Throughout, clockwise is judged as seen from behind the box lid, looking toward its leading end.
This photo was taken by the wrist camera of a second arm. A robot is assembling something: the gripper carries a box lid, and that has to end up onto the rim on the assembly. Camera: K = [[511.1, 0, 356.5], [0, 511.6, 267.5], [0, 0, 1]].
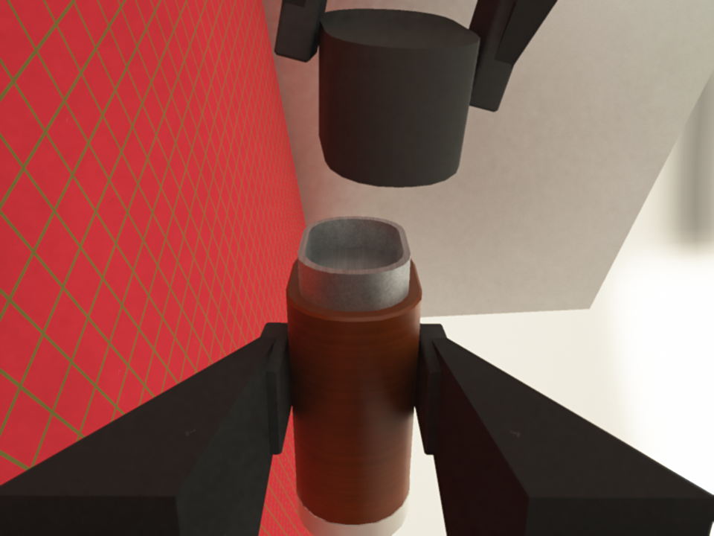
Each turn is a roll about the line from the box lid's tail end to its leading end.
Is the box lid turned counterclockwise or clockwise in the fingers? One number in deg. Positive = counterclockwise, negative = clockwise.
11
